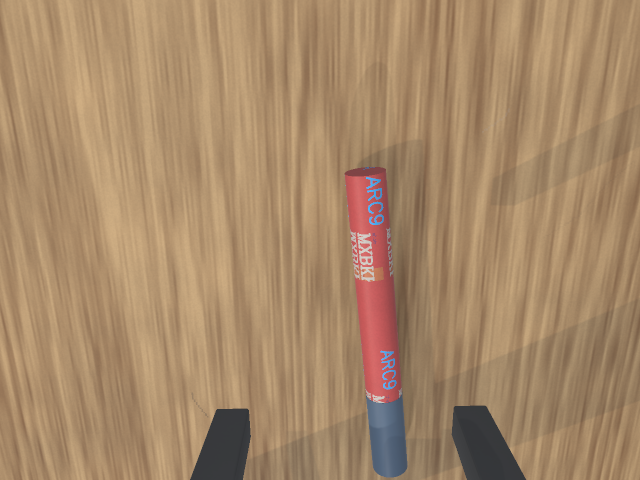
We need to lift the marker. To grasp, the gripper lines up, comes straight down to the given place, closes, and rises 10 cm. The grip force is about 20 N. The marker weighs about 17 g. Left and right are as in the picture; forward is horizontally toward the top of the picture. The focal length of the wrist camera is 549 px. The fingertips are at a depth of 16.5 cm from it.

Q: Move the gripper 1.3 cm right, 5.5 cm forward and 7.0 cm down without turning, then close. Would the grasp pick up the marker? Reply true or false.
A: true

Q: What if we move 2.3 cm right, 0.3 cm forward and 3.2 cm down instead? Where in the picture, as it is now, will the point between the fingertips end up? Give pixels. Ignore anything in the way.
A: (411, 358)

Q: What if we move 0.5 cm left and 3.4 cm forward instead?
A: (336, 320)

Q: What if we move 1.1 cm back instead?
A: (350, 453)

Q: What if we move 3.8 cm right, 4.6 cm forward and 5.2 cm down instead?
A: (451, 225)

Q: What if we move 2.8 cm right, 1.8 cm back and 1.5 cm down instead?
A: (430, 439)

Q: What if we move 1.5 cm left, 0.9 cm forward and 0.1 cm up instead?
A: (299, 398)
